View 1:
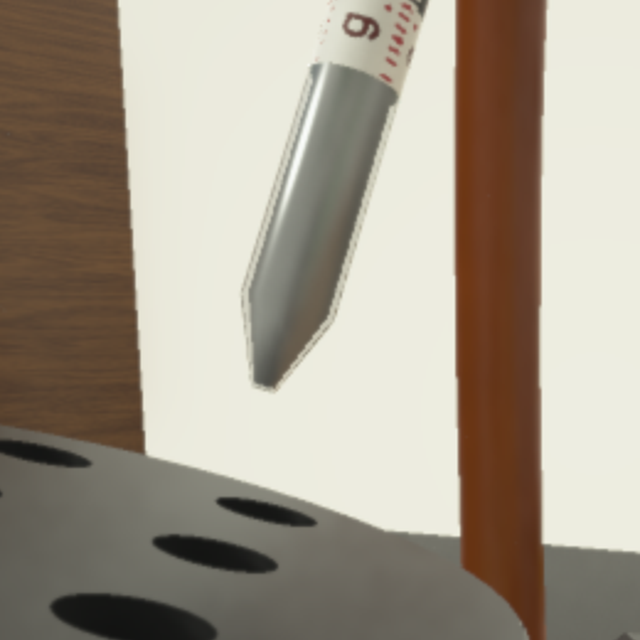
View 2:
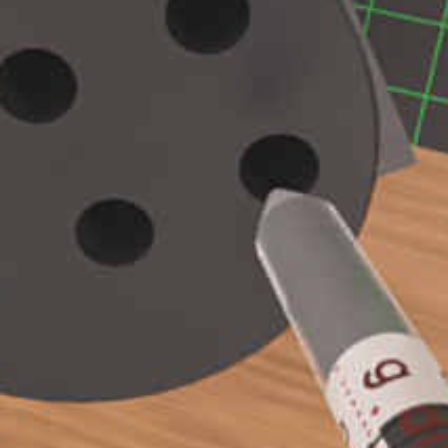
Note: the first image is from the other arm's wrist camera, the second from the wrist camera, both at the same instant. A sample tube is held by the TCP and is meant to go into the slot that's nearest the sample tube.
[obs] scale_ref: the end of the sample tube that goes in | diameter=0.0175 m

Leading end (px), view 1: (263, 389)
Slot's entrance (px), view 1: (266, 511)
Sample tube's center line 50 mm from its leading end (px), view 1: (339, 134)
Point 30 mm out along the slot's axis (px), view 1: (308, 353)
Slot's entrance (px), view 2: (279, 169)
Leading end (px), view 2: (278, 198)
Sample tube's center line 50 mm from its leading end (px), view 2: (360, 344)
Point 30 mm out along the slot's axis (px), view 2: (294, 245)
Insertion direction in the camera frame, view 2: [0.00, -0.34, 0.94]
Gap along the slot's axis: 21.5 mm
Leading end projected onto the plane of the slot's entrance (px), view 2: (268, 147)
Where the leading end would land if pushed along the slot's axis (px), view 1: (233, 503)
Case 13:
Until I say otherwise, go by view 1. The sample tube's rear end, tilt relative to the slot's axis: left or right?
Right
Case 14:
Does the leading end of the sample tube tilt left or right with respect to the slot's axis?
Left
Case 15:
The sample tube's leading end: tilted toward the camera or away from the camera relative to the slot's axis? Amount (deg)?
Toward, 10 degrees
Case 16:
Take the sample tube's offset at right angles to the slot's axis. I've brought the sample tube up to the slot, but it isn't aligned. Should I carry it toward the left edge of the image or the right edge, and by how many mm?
The right edge, 6.2 mm
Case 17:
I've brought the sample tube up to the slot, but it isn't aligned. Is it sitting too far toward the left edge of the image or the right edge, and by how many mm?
The left edge, 6.2 mm
